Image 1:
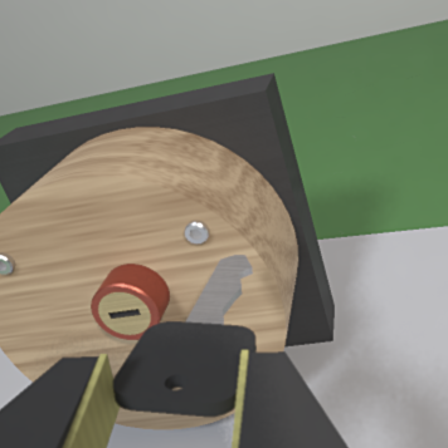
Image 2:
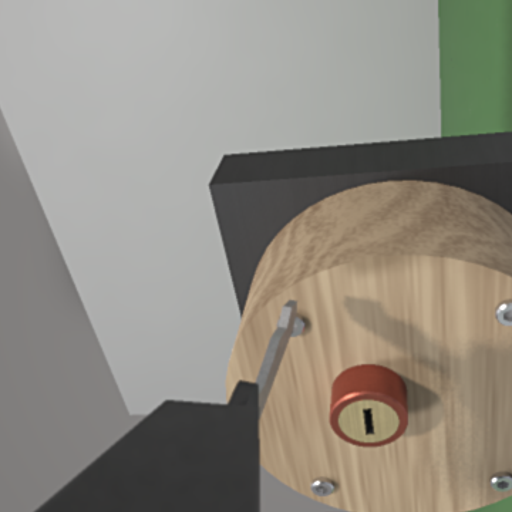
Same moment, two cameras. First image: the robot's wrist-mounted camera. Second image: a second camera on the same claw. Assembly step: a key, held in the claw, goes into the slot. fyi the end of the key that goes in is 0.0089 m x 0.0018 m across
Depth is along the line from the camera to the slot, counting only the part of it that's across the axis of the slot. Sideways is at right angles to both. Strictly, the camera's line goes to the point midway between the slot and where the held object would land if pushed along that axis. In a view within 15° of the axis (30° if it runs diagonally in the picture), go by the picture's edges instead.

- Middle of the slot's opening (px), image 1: (124, 313)
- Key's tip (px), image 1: (240, 258)
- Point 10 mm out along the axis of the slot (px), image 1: (110, 338)
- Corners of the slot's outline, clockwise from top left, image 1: (108, 312), (138, 308), (141, 314), (110, 319)
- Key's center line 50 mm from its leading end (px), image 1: (175, 390)
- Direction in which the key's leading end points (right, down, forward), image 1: [0.13, -0.32, 0.94]
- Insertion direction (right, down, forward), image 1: [0.10, -0.43, 0.90]
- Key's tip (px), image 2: (293, 305)
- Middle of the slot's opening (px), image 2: (368, 421)
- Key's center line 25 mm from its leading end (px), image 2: (260, 388)
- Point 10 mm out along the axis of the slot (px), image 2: (367, 454)
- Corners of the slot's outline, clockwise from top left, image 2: (362, 408), (371, 408), (374, 434), (365, 434)
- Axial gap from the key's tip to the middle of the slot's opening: 1.2 mm
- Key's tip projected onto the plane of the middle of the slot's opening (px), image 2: (293, 301)
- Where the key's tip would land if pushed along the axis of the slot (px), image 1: (241, 255)
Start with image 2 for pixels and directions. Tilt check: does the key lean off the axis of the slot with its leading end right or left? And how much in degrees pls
Right, 7°
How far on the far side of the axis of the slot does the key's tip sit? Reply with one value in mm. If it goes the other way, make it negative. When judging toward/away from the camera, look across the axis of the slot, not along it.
-34.9
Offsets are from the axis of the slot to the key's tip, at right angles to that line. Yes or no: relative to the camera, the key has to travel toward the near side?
No
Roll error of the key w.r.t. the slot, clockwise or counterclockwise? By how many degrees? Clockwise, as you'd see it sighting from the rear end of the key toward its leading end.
Clockwise, 12°
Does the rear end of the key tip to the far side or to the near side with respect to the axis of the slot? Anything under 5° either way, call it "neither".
neither
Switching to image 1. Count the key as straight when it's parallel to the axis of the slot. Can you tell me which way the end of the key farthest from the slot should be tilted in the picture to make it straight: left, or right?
Right
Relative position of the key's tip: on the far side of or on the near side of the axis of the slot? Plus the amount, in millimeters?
Near side, 33.8 mm
